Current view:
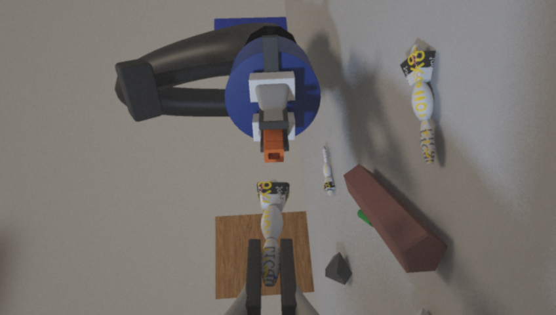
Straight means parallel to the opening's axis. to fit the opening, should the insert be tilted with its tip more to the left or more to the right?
left
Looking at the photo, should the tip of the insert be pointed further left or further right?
It should be pointed further left.
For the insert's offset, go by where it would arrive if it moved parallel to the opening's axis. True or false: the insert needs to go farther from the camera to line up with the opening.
False
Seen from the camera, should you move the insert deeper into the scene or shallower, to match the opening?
Shallower
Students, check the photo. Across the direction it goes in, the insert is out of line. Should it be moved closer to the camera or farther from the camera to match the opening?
Closer
